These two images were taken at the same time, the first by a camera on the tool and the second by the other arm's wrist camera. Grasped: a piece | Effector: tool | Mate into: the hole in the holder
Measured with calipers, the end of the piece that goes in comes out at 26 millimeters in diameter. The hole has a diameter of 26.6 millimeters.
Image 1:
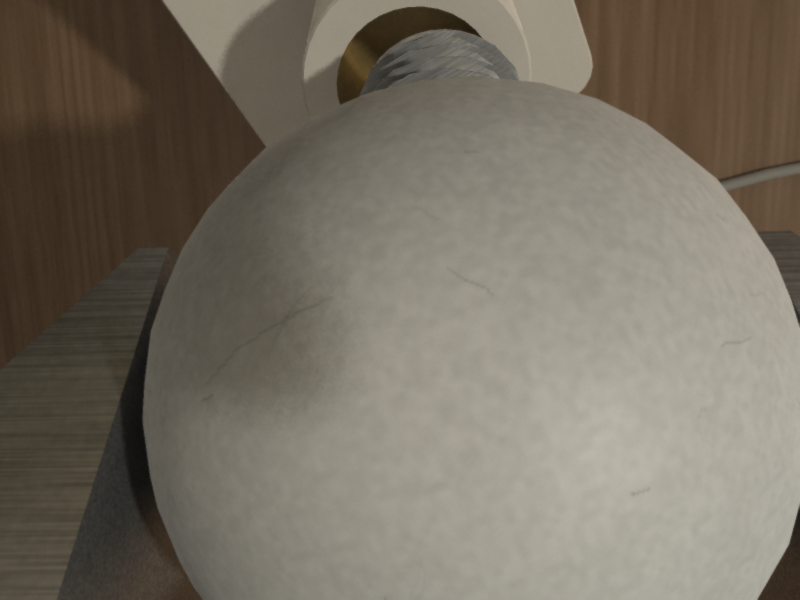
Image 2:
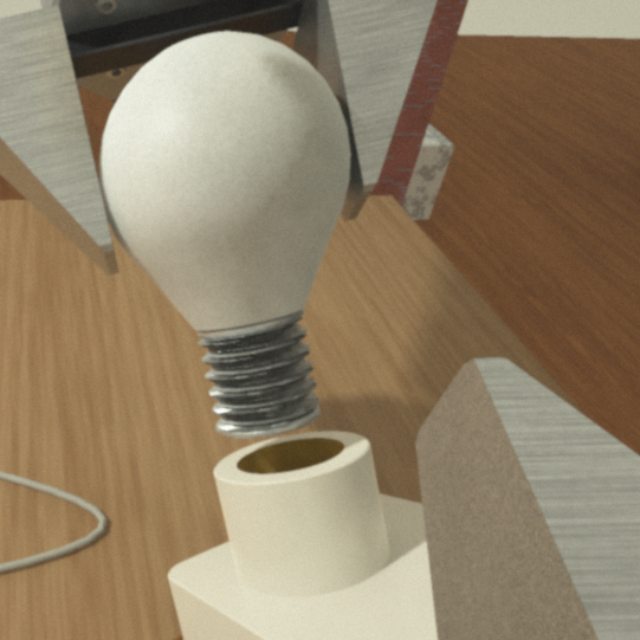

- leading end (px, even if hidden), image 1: [440, 108]
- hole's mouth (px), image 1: [416, 88]
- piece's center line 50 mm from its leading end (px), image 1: [458, 328]
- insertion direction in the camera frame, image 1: [-0.01, -0.68, 0.74]
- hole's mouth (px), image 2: [289, 455]
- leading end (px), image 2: [268, 422]
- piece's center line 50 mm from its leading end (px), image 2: [229, 212]
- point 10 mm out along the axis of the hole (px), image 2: [281, 416]
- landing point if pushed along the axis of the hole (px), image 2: [276, 459]
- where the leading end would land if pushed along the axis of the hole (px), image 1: [437, 81]

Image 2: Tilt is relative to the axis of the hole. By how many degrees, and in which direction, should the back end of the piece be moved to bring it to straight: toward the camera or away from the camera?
2°, away from the camera

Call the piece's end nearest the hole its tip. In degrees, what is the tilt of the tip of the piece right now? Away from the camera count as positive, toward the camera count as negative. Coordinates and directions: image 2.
+2°

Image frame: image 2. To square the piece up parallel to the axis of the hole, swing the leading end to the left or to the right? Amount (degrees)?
right, 1°

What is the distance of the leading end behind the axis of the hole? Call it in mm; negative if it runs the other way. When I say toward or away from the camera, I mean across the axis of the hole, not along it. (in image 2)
-1.5

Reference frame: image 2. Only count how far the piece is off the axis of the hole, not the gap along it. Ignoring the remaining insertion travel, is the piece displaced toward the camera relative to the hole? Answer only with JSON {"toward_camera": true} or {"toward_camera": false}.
{"toward_camera": true}
